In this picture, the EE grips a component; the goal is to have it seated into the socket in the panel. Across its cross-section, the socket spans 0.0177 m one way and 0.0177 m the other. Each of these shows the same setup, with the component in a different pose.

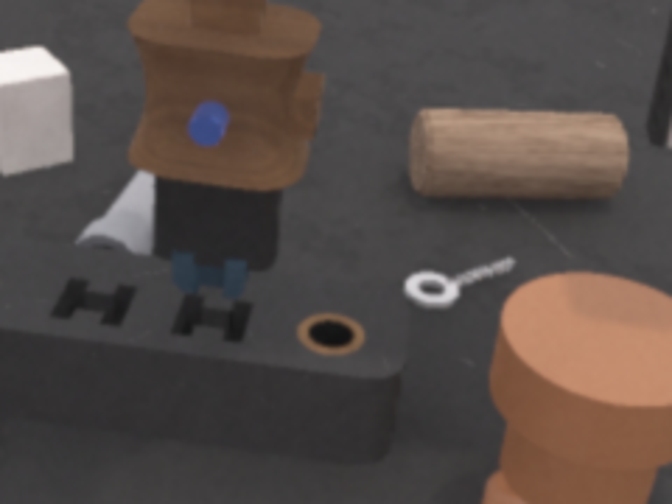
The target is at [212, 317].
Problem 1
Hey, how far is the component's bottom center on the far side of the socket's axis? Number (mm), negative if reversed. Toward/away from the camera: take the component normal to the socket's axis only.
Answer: 0.0
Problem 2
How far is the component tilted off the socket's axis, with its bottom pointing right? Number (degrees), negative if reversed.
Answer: 0
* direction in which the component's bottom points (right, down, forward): [-0.11, 0.85, 0.52]

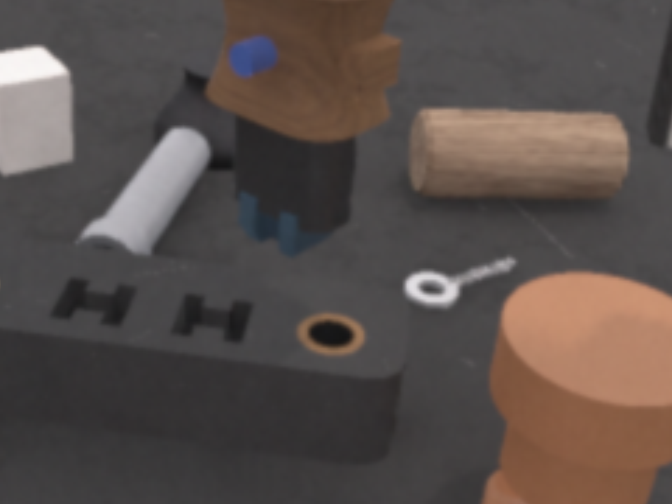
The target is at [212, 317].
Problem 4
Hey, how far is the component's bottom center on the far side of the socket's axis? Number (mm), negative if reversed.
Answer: 0.2
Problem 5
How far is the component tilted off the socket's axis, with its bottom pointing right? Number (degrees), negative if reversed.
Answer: 1
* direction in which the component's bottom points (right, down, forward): [-0.10, 0.86, 0.49]

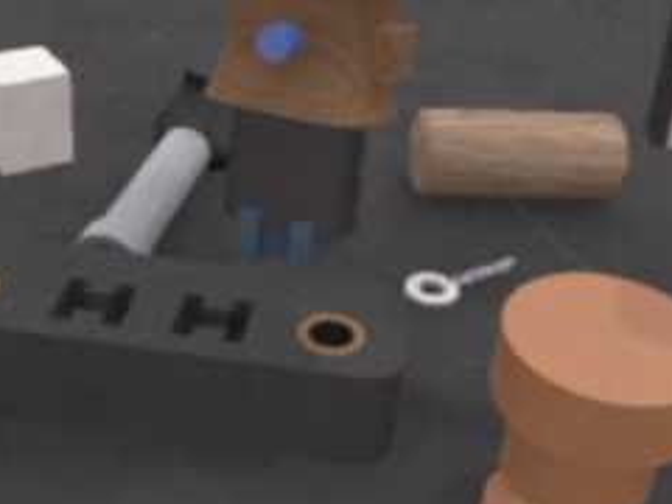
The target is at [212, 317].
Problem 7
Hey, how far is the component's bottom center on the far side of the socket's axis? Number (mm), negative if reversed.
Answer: -16.6
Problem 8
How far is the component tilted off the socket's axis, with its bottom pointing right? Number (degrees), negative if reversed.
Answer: -2
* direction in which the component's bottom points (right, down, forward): [-0.13, 0.94, 0.31]

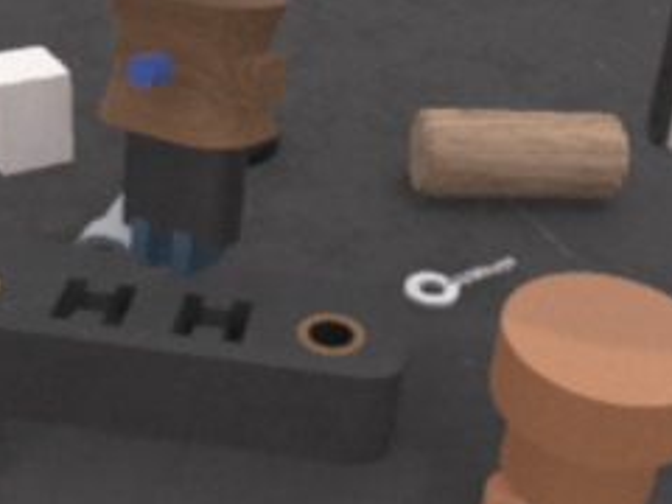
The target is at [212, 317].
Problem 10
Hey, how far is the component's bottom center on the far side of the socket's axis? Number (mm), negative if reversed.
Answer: 3.9
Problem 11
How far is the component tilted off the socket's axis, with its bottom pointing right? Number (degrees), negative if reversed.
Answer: -2
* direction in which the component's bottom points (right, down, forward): [-0.12, 0.93, 0.33]

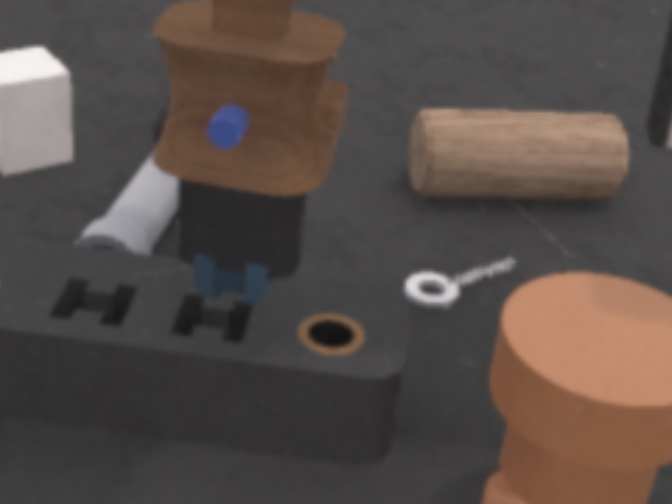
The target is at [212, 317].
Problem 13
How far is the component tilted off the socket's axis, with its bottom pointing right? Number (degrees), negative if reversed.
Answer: 0
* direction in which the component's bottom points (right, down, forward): [-0.11, 0.86, 0.50]

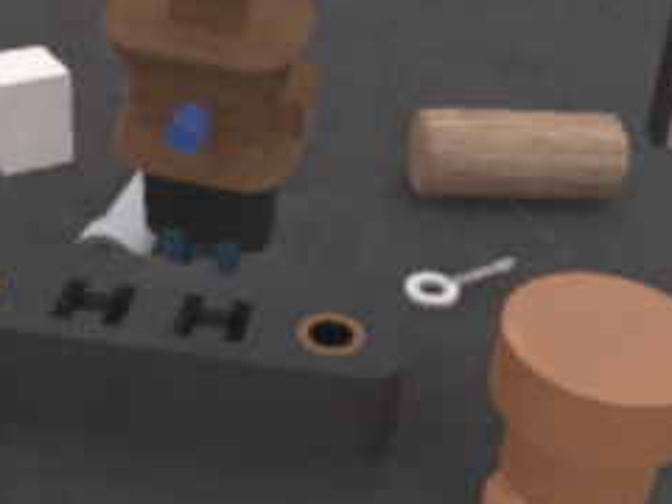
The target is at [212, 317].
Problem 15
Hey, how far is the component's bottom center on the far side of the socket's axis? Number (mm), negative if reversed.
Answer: -3.9
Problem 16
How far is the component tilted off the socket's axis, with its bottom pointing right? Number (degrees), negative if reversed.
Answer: 2
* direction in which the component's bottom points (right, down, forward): [-0.11, 0.70, 0.71]

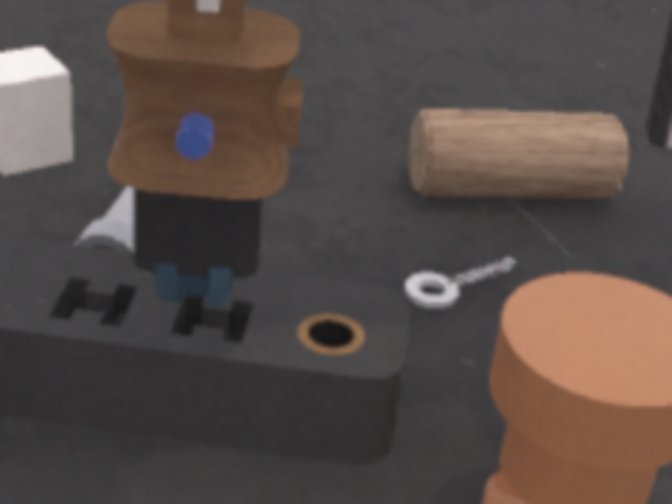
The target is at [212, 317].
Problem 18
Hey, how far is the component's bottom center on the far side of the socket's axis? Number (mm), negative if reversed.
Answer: -2.4
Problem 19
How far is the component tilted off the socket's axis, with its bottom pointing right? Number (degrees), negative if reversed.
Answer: 0
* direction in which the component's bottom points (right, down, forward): [-0.12, 0.83, 0.54]

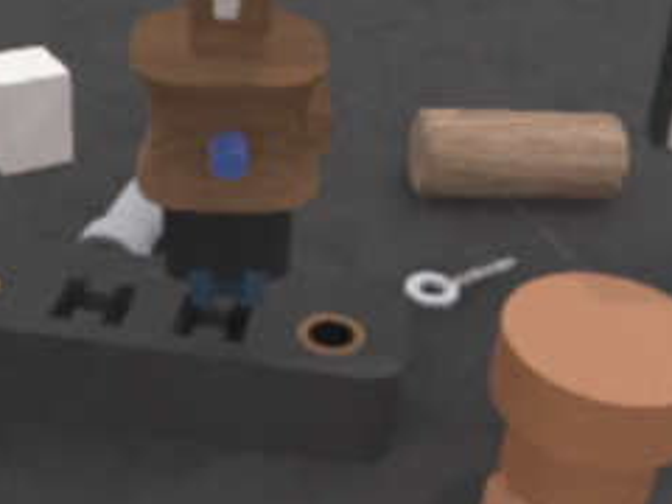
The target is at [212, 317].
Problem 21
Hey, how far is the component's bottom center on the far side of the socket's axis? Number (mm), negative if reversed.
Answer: -4.8
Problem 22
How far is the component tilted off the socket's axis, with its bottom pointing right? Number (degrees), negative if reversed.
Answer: 2
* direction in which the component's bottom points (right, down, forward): [-0.09, 0.78, 0.62]
